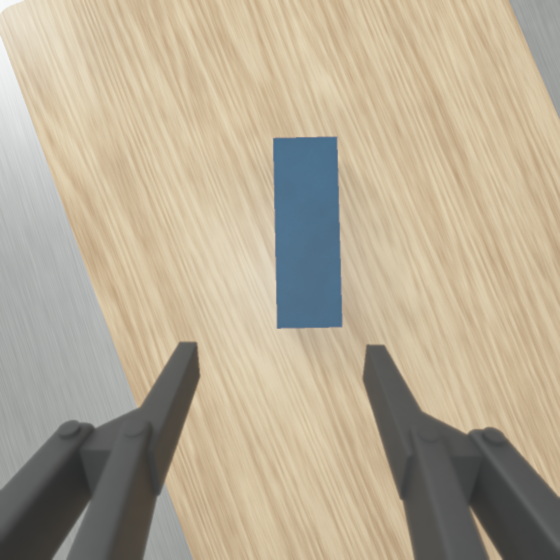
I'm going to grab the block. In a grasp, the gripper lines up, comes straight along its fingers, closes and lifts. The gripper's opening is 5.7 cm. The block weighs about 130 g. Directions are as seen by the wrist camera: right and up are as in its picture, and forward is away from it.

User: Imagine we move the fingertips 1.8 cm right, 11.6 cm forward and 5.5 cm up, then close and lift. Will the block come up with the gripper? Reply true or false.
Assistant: true
